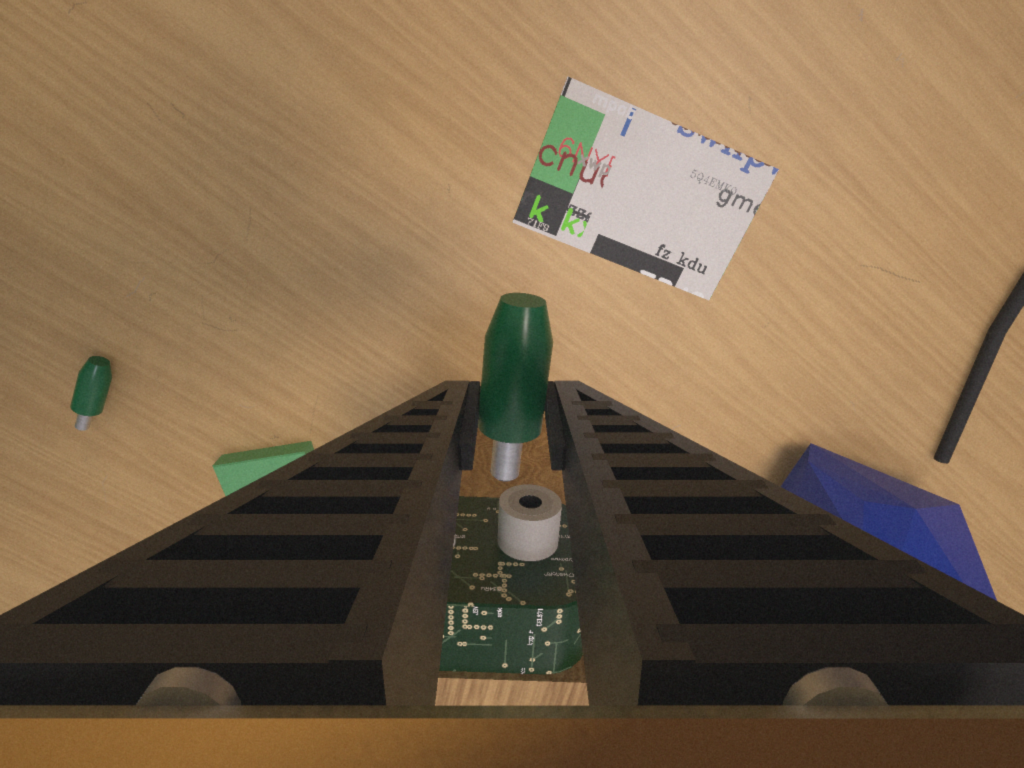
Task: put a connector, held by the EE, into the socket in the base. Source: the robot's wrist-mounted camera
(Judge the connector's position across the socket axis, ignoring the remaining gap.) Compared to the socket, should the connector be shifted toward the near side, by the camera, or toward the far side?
Toward the far side, 27 mm.

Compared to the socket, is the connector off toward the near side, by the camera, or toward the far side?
Toward the near side, 27 mm.

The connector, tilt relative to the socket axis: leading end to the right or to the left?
left

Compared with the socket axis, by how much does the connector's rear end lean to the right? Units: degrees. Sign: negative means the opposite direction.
3

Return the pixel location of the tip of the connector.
(504, 475)

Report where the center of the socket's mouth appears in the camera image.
(530, 501)

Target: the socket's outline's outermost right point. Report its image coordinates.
(542, 502)

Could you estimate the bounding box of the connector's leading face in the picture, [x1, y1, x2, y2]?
[494, 469, 514, 481]

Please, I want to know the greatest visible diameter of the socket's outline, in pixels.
23 px

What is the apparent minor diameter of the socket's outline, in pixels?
13 px

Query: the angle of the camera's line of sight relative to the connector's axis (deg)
55°

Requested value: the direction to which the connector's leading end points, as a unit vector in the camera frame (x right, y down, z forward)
[-0.09, 0.89, 0.44]

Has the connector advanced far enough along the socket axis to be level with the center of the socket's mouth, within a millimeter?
no

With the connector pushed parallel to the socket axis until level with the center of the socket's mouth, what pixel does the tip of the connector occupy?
(499, 574)
